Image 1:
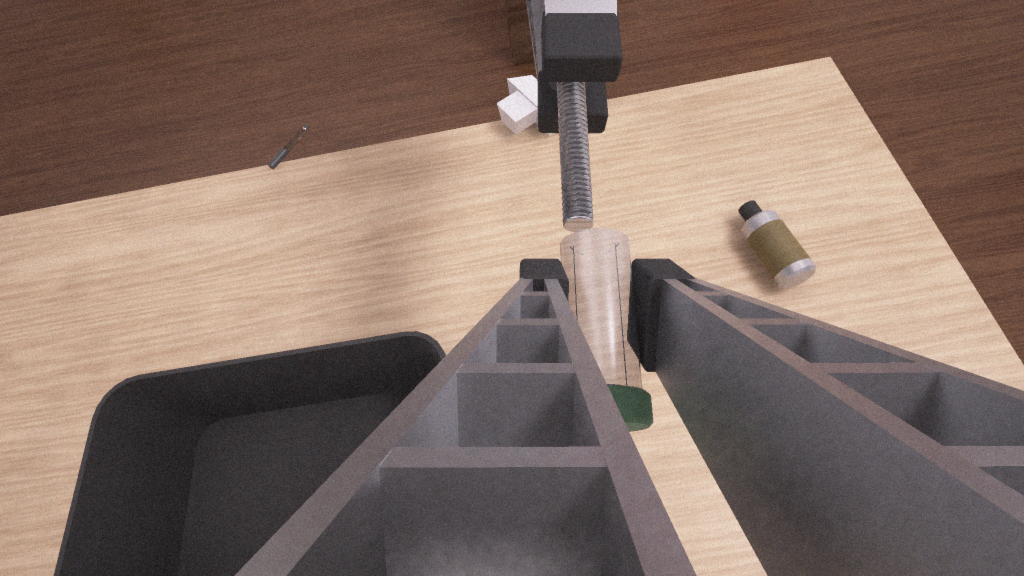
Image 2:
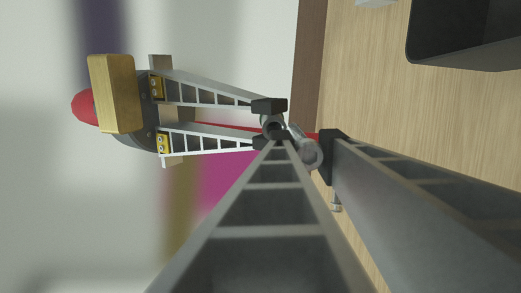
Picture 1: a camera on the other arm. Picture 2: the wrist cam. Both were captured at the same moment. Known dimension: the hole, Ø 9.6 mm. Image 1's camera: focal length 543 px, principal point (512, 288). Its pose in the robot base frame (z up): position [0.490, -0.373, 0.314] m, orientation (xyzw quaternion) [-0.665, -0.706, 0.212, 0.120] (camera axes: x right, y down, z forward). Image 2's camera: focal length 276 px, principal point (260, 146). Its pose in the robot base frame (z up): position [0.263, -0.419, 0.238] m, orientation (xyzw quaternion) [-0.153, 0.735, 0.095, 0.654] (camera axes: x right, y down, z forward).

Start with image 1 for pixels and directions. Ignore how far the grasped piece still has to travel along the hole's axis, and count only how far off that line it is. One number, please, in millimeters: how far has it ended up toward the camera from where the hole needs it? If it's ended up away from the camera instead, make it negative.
-10 mm

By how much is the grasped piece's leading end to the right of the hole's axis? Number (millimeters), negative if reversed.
-3

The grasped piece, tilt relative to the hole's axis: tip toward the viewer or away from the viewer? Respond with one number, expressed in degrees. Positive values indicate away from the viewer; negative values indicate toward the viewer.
0

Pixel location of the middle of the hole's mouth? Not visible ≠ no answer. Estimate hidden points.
(594, 244)

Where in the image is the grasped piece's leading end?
(578, 225)

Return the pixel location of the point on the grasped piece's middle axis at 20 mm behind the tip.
(574, 158)

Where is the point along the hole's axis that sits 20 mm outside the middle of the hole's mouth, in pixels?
(589, 169)

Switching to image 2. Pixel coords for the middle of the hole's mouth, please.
(274, 129)

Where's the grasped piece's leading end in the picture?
(292, 129)

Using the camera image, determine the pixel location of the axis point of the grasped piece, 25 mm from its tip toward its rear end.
(299, 139)

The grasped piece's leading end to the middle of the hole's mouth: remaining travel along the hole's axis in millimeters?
10 mm

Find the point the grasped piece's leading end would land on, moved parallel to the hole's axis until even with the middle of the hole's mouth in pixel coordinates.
(290, 125)

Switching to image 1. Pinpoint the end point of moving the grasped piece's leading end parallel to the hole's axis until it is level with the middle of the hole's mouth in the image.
(580, 262)

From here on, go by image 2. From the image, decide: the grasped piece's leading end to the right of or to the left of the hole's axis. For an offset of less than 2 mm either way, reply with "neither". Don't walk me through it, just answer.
right

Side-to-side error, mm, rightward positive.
10 mm
